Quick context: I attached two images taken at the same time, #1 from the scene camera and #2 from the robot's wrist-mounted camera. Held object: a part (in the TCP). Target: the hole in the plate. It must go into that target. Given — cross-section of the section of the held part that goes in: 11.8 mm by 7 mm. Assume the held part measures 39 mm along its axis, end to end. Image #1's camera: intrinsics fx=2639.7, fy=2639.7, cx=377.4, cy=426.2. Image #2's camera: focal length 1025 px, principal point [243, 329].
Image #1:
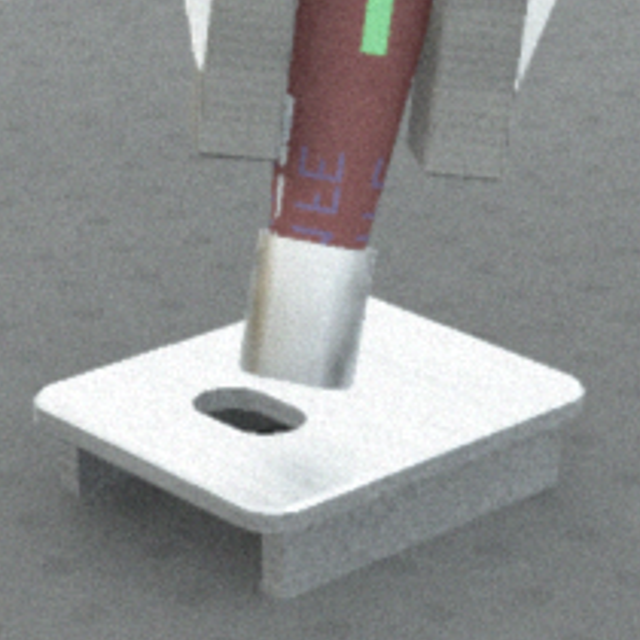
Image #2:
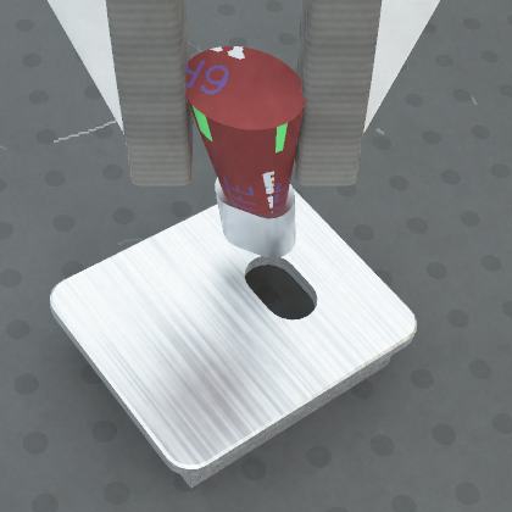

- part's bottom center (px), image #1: [295, 379]
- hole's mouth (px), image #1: [249, 410]
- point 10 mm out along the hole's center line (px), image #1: [249, 318]
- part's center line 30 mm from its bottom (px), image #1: [343, 76]
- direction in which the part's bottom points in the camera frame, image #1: [-0.16, 0.97, 0.16]
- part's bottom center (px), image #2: [259, 234]
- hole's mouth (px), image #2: [280, 286]
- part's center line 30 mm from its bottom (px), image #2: [247, 130]
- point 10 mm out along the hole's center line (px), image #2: [290, 246]
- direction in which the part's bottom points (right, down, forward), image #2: [0.07, 0.36, 0.93]
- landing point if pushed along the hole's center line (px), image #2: [255, 257]
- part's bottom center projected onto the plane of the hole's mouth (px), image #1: [294, 432]
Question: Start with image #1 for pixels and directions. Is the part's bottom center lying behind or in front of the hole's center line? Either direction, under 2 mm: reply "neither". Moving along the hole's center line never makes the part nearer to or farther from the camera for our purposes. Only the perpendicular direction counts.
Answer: in front
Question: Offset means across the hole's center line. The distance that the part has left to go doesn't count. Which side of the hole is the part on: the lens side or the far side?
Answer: the lens side
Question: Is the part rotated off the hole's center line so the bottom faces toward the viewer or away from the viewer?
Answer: toward
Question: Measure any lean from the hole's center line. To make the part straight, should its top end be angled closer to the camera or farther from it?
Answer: It should be angled closer to the camera.
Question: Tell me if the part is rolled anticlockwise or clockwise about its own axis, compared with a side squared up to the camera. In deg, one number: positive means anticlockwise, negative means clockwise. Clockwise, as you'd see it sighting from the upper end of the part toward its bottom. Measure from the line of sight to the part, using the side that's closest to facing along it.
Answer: -14.8
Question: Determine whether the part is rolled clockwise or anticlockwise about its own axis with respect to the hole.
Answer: anticlockwise
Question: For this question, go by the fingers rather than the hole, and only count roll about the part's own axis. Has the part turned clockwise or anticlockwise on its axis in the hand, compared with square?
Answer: clockwise
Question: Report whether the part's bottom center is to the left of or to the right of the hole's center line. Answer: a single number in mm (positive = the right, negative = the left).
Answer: 4.5
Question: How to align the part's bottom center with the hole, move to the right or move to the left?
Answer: left
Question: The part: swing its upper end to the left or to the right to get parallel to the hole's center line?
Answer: left
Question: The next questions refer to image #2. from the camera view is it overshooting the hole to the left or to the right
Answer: to the left
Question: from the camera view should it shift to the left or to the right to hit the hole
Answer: to the right
